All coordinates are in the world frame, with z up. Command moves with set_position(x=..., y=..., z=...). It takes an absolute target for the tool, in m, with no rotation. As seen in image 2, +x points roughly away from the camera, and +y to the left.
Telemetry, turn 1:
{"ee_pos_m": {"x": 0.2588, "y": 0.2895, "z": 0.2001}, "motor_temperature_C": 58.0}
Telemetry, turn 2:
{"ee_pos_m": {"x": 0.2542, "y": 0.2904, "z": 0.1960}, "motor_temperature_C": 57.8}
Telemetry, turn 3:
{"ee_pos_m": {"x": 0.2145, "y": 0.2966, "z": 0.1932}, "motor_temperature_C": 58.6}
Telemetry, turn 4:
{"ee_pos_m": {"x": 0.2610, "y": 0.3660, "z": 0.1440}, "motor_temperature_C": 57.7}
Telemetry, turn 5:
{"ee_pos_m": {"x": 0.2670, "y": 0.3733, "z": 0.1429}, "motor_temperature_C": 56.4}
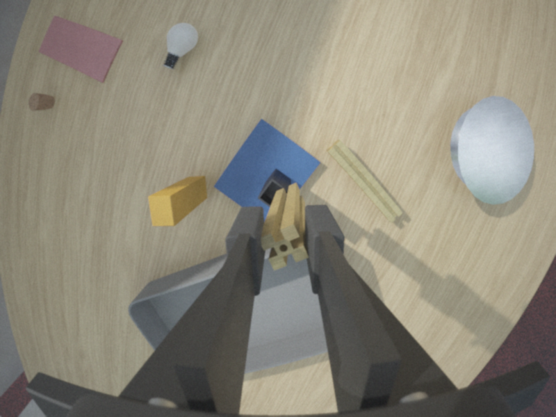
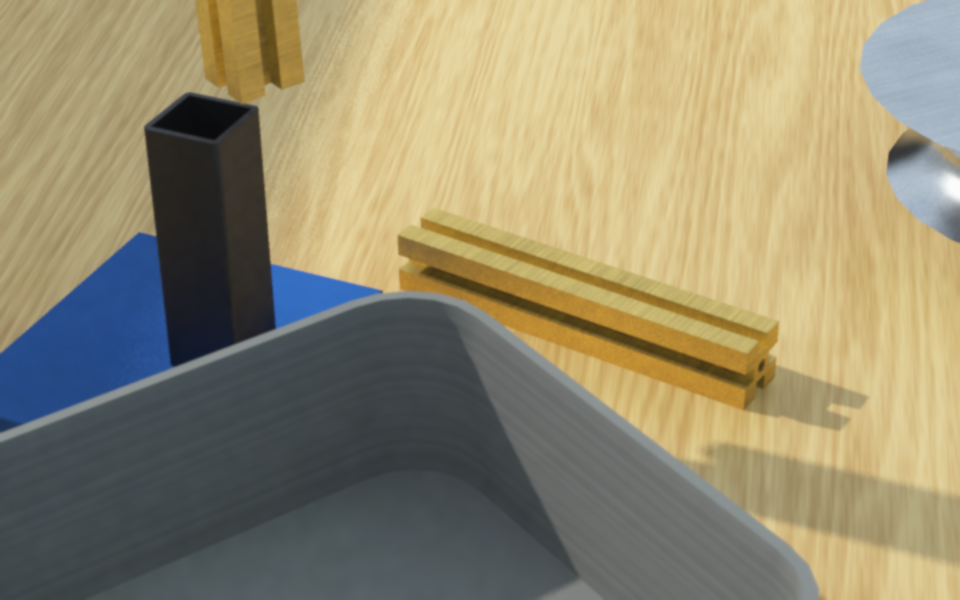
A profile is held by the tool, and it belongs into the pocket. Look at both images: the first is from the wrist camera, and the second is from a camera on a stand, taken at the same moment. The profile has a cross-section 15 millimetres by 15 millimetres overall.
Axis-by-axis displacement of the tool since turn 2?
{"x": 0.0128, "y": 0.0829, "z": -0.0531}
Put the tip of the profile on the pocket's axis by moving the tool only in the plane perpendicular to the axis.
set_position(x=0.2647, y=0.3848, z=0.1429)
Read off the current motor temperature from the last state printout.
56.4 C
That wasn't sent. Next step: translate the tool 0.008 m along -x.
set_position(x=0.2590, y=0.3733, z=0.1429)
